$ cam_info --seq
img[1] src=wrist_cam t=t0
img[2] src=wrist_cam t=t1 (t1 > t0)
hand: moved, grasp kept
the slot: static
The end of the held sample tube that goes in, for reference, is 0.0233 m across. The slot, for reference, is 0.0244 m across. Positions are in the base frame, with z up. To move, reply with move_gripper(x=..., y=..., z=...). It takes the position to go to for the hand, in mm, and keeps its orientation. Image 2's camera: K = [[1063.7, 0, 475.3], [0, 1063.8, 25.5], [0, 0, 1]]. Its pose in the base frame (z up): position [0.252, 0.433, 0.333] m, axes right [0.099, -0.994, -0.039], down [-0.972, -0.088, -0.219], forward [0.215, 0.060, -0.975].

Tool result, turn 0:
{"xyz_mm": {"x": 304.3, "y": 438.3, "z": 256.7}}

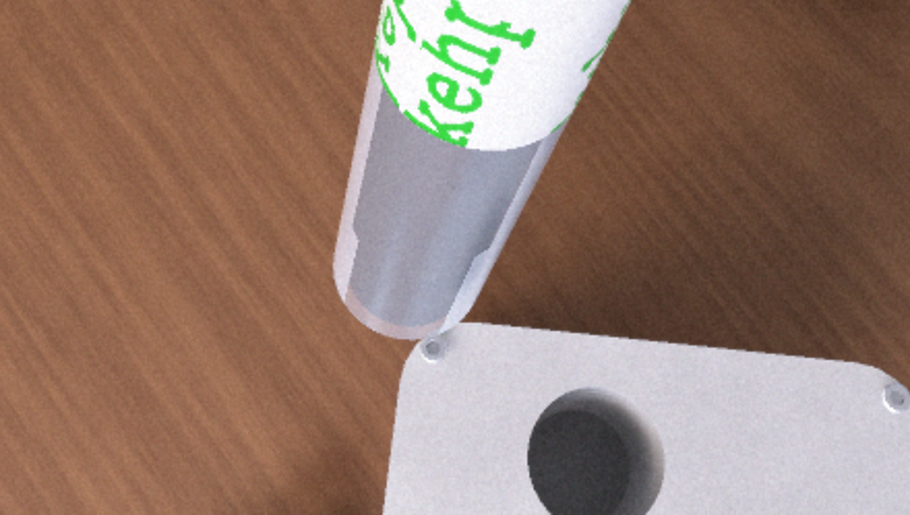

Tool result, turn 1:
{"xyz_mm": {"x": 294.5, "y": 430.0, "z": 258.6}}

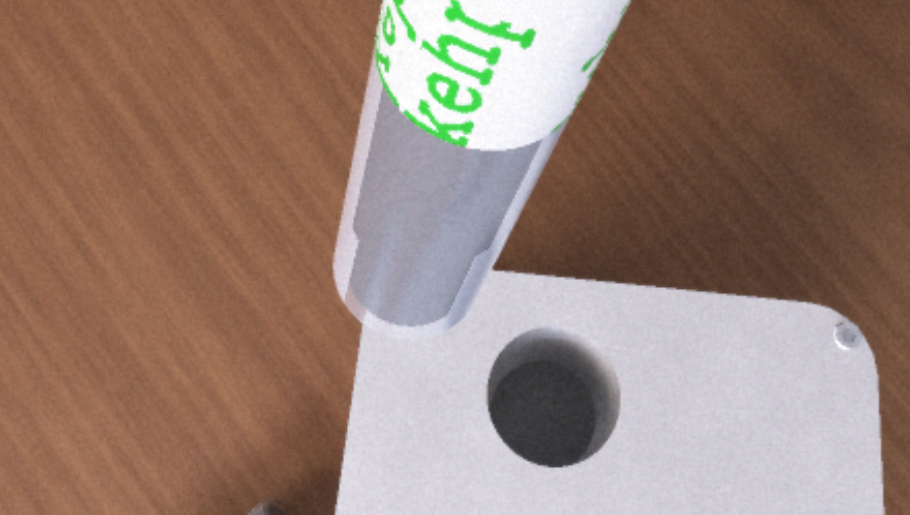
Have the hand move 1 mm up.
move_gripper(x=294.5, y=430.0, z=259.6)
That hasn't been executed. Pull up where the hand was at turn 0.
{"x": 304.3, "y": 438.3, "z": 256.7}
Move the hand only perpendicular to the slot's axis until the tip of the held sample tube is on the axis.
move_gripper(x=281.8, y=404.5, z=261.2)
